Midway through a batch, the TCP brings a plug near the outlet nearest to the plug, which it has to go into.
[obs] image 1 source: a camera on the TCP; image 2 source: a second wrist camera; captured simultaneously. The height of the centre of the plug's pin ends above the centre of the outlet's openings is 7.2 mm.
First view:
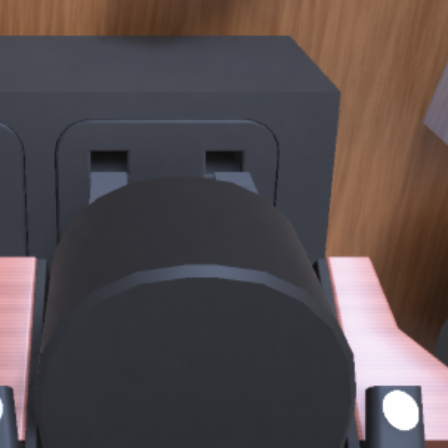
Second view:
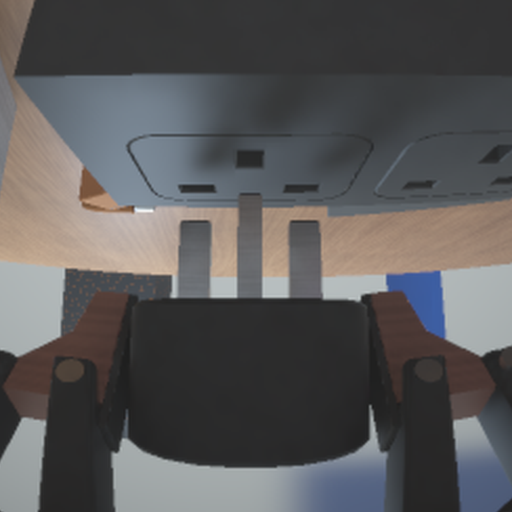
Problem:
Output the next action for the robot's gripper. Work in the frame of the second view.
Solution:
It's lined up and straight, so slide it straight in.
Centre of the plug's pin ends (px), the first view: (168, 227)
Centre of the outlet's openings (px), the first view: (165, 208)
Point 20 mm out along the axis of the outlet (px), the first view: (174, 268)
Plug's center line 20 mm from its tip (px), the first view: (178, 295)
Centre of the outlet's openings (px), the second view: (250, 173)
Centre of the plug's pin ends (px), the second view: (250, 210)
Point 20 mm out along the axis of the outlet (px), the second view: (250, 277)
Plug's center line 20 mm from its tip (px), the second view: (249, 317)
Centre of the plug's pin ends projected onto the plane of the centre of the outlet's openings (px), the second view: (250, 174)
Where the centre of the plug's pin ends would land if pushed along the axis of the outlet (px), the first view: (165, 207)
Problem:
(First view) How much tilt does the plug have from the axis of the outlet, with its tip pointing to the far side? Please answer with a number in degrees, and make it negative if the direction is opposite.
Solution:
-0.1
